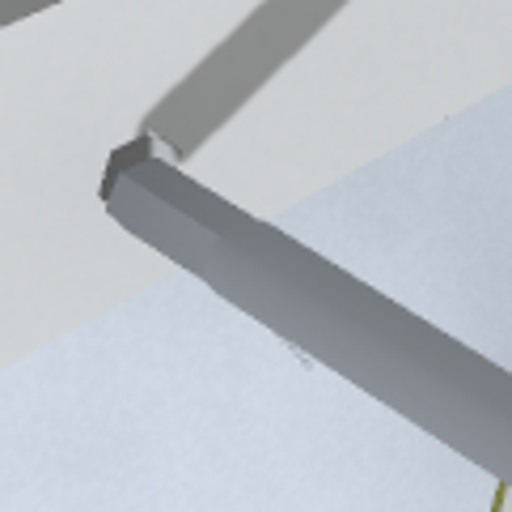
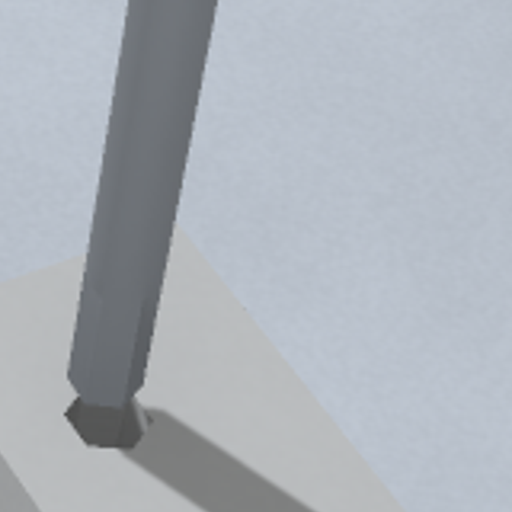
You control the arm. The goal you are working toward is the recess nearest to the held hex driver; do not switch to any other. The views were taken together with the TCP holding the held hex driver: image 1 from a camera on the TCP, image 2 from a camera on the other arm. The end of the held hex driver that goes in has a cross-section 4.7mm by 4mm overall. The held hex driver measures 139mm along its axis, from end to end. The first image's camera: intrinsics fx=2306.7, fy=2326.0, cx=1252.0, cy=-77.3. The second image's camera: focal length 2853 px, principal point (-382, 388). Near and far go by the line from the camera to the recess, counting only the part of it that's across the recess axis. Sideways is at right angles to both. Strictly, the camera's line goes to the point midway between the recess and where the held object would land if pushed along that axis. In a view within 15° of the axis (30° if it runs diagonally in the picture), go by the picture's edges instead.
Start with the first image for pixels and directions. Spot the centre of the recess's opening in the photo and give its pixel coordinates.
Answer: (140, 173)
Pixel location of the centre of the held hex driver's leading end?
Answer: (139, 192)
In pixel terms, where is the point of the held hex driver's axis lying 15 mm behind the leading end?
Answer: (298, 293)
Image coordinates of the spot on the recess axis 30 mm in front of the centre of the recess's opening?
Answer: (489, 362)
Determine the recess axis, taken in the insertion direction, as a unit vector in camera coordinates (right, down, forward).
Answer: [-0.84, -0.28, 0.46]
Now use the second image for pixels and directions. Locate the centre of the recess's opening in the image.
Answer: (108, 417)
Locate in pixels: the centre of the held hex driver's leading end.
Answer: (104, 384)
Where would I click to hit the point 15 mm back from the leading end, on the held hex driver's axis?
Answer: (134, 213)
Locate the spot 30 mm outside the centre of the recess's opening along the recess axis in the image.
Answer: (196, 68)
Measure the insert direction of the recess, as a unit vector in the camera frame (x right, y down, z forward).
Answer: [-0.02, 0.63, 0.77]
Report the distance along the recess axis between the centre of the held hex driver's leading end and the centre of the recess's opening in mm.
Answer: 1.8 mm
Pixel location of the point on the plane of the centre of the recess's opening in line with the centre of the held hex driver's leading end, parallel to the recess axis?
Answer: (99, 402)
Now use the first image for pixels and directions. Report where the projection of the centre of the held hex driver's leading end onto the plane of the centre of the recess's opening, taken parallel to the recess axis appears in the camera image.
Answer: (120, 181)
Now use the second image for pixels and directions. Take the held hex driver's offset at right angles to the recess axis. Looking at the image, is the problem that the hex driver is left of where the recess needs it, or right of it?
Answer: It's left of it.
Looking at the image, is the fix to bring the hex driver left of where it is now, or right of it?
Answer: The fix is to bring it right.
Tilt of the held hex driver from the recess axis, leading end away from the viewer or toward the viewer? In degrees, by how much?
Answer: 1° toward
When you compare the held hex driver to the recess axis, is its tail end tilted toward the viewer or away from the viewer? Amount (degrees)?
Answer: 1° away
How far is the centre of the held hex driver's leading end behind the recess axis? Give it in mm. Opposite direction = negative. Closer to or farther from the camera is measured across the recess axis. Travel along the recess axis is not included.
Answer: +1.0
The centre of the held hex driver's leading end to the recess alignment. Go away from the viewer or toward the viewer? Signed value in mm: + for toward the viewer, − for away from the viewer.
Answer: +1.0
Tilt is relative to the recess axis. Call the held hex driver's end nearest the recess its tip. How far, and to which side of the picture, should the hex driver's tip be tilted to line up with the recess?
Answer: 2° to the left
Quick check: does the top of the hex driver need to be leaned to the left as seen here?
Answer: No.
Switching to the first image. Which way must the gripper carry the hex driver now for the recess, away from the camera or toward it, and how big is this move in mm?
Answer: Away from the camera, 0.9 mm.
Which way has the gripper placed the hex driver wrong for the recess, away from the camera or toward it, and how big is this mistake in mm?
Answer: Toward the camera, 0.9 mm.
